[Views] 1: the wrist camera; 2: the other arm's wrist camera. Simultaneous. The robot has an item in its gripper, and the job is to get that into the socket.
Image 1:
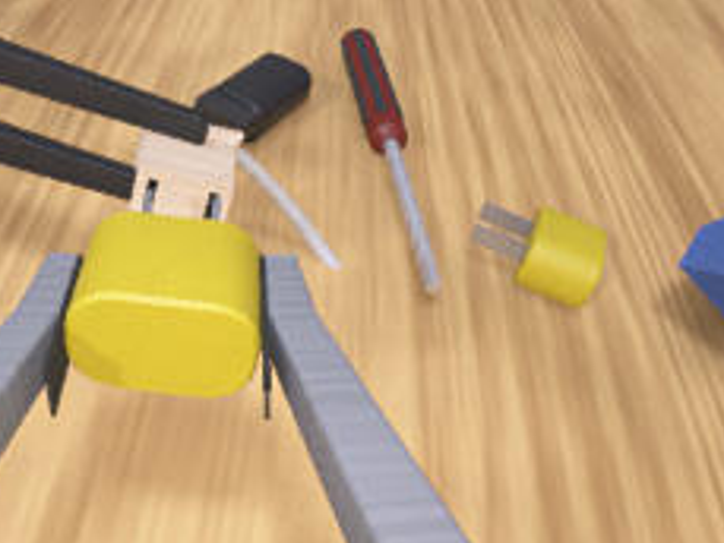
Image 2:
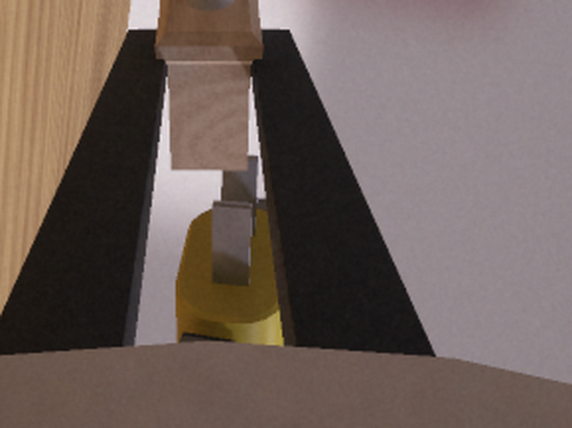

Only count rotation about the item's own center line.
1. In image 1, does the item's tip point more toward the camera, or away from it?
away

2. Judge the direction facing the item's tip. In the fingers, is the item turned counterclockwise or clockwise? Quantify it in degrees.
counterclockwise, 6 degrees

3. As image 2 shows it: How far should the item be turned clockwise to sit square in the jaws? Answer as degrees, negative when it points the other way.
6

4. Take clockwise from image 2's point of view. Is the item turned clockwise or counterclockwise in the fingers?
counterclockwise
